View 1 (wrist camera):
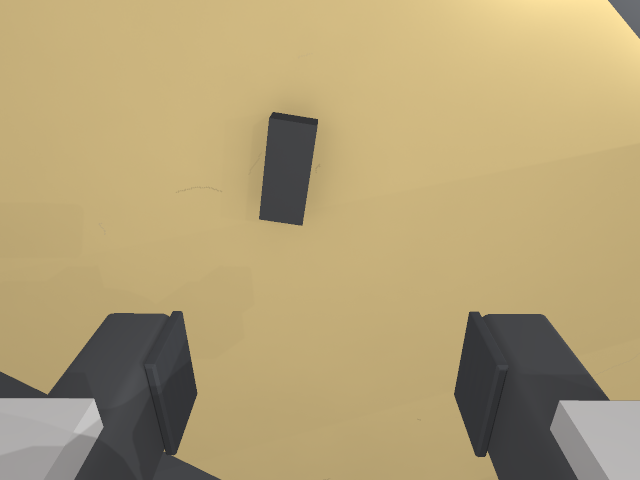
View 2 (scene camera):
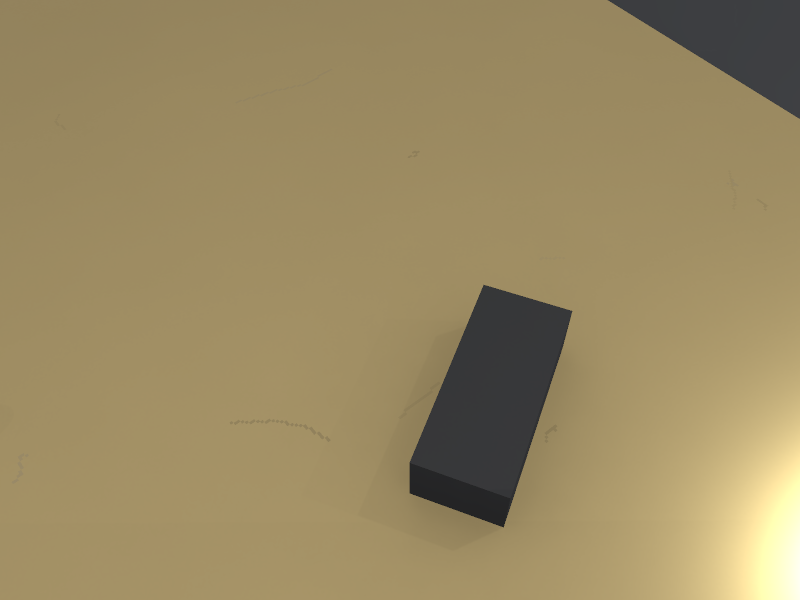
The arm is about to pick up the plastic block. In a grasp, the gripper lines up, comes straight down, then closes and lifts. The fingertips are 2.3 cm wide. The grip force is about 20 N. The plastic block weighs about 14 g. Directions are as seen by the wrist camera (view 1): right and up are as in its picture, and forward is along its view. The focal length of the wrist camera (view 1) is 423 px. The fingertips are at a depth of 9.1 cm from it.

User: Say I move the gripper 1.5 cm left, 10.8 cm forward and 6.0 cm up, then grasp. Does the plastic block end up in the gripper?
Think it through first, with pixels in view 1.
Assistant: Open fingertips: [228, 165] and [351, 164]
Their height above the table: 0.7 cm
Way in: clear.
The fingers overlap it by 0.9 cm from their tips.
Width at the pads: 2.4 cm
Once gripped, the pads press on it head-on.
Weight: about 14 g
Center of mass: [288, 170], 0.2 cm horizontally from the middle of where it's gripped
The pads can hold that.
Answer: Yes.
